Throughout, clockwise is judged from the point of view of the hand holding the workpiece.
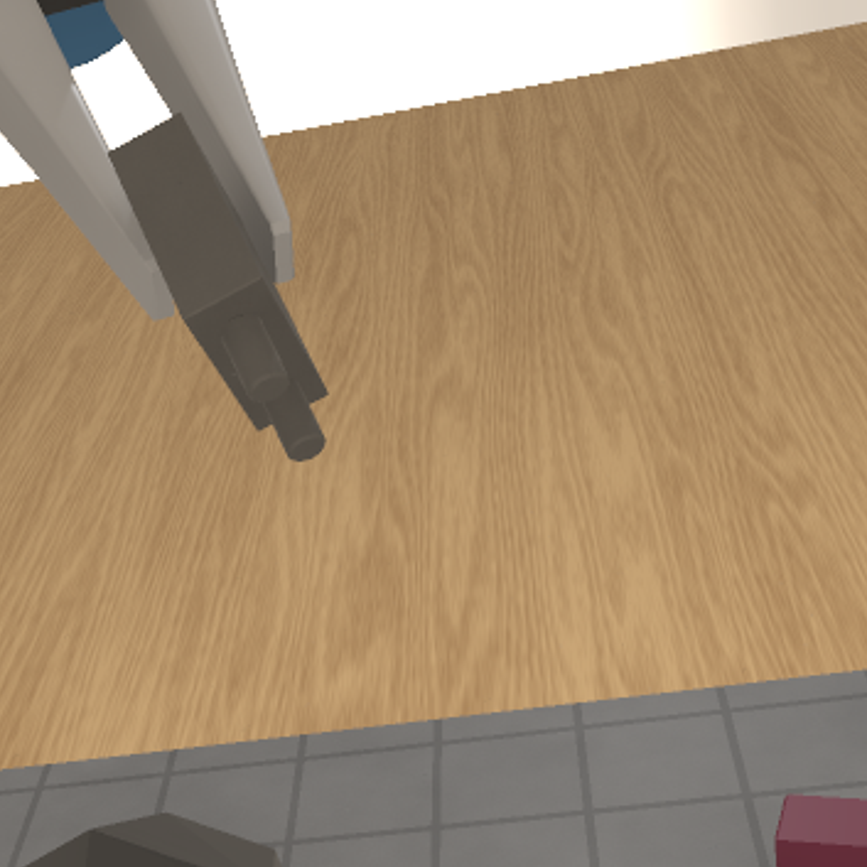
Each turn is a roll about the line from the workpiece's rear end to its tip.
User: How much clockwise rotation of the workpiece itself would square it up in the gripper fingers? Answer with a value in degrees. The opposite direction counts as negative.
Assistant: -19
